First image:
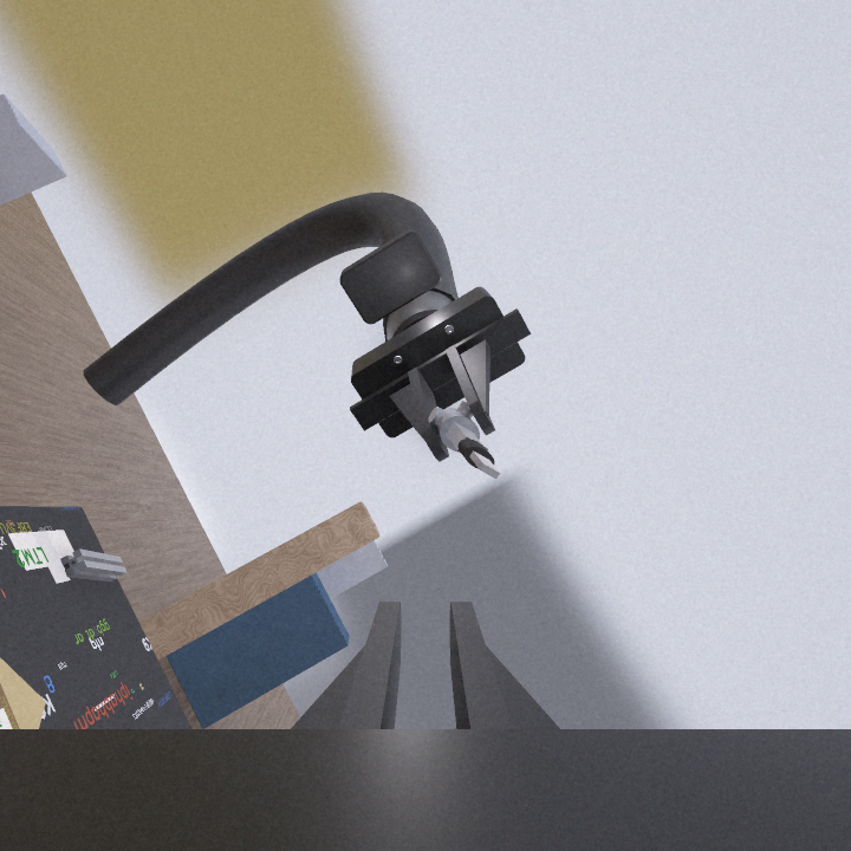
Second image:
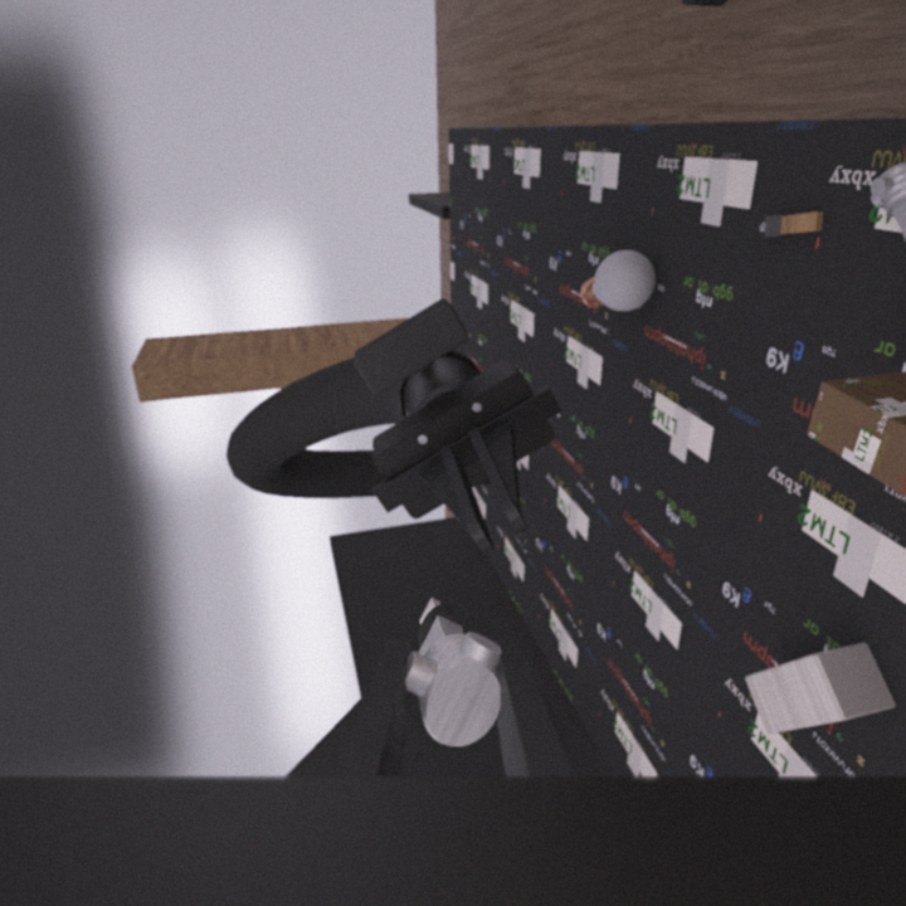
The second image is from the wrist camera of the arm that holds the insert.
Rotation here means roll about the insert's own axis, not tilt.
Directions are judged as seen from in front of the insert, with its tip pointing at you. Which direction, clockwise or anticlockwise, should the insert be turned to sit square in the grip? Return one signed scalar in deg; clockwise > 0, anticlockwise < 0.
27.0
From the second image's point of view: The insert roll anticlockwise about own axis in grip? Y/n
no
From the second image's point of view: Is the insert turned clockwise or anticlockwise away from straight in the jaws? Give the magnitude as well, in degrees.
clockwise, 27.0°
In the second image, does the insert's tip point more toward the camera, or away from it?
away
